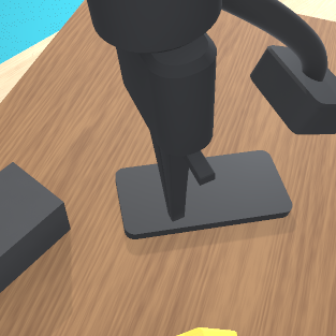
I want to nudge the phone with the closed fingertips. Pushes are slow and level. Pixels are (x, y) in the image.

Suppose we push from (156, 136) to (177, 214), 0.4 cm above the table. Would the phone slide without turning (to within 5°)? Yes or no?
No
